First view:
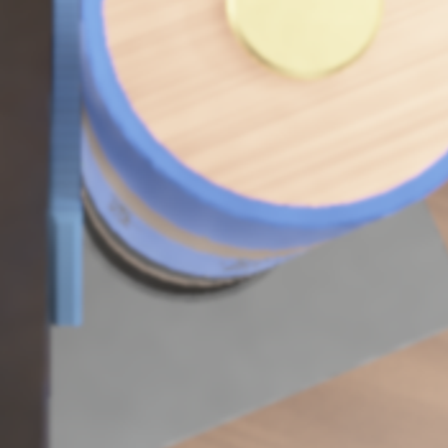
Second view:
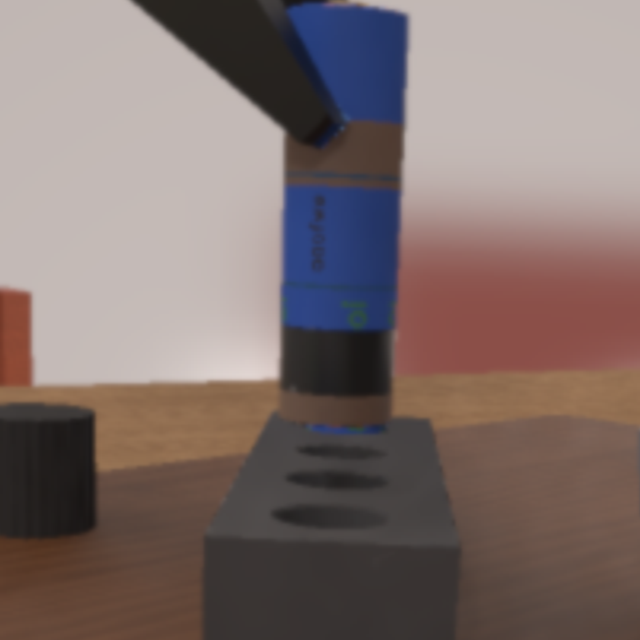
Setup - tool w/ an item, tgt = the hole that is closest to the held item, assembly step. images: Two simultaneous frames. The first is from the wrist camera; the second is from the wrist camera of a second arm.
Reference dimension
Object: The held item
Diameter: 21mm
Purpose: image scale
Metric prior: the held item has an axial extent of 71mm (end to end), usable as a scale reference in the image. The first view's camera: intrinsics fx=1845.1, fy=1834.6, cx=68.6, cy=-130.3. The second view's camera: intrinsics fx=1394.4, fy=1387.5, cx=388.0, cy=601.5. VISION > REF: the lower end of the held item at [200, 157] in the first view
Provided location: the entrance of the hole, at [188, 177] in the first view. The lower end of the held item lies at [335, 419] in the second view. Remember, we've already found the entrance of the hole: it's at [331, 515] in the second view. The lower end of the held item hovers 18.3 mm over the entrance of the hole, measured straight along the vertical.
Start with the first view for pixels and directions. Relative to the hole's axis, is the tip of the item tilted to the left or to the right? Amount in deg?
0°
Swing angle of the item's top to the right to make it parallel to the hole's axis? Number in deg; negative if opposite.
0
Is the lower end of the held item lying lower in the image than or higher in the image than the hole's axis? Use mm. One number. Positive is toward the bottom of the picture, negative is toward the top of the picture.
0.1
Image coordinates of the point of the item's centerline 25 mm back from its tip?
[225, 121]
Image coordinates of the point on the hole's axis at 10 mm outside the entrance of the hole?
[194, 166]
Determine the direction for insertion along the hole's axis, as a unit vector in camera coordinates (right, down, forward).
[0.01, 0.26, 0.97]
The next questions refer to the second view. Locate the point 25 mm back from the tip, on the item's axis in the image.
[339, 280]
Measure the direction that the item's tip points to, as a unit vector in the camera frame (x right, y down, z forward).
[-0.04, 0.96, 0.28]
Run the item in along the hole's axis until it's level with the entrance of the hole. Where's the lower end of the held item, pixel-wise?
[331, 515]
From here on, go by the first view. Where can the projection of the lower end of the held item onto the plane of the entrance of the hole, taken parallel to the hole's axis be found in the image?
[189, 178]
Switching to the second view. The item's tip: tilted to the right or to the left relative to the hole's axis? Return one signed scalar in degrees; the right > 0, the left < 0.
0
